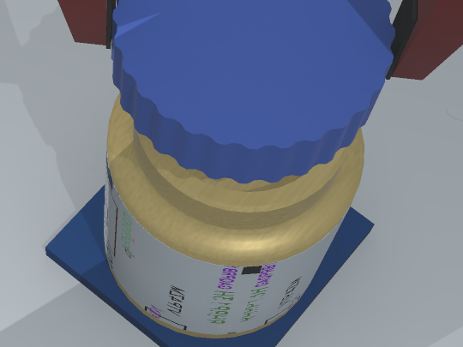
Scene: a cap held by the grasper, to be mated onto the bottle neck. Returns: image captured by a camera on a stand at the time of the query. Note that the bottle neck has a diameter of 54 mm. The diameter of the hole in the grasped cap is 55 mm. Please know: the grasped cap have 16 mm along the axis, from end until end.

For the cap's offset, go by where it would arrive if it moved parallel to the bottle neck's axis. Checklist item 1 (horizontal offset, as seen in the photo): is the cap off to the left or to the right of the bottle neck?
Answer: Left

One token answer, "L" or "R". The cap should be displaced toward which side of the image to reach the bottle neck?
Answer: R

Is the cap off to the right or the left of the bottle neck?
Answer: It's off to the left.

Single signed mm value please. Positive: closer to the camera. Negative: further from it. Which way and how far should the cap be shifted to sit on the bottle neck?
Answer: -1.8
